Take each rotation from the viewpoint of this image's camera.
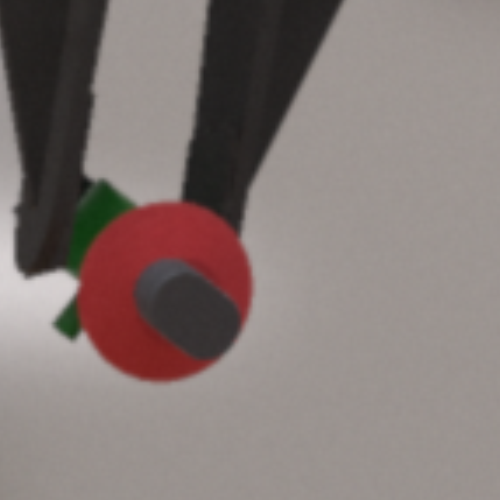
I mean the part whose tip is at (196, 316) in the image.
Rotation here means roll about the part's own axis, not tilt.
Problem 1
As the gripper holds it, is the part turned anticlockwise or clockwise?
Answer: Clockwise
